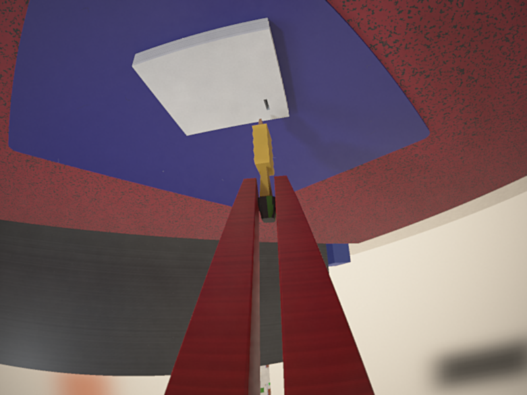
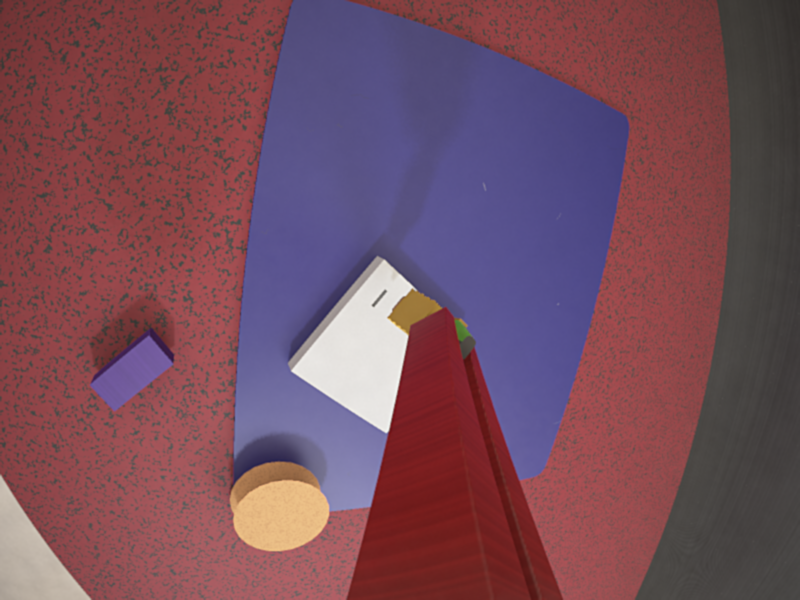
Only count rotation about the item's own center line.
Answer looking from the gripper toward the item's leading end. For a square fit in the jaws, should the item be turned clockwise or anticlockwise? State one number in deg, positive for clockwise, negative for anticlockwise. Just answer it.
6
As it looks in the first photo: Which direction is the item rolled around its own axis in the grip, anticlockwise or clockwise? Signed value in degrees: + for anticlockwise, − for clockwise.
6
